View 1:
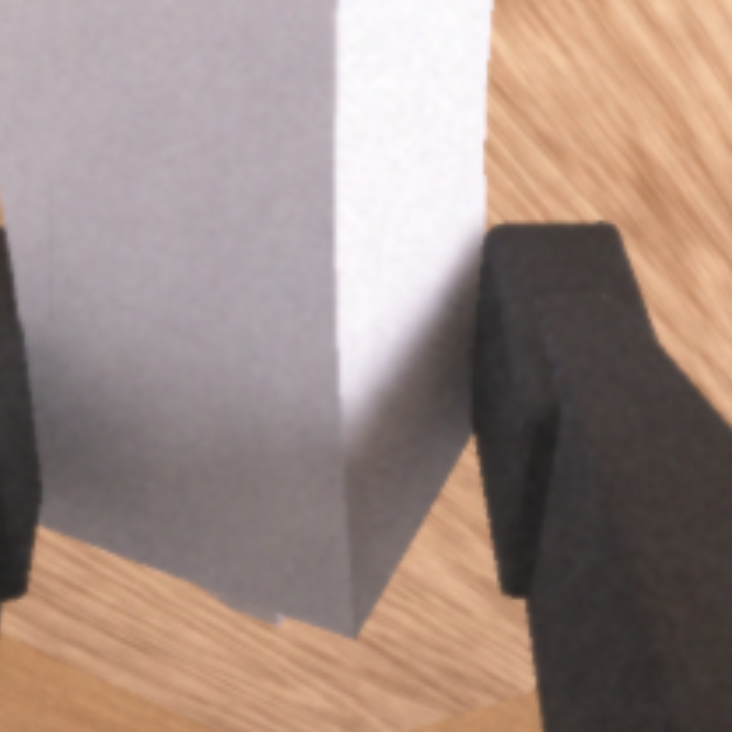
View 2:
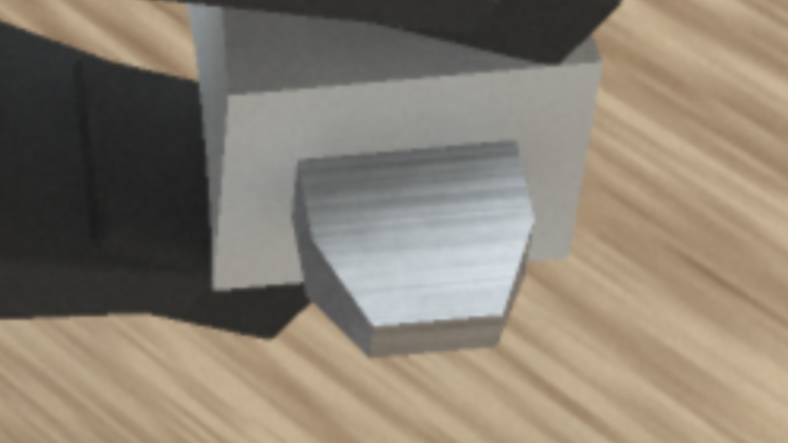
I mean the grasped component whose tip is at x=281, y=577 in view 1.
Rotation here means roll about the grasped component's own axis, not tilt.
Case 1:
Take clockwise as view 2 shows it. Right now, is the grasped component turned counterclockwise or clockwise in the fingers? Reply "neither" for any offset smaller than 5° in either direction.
Counterclockwise
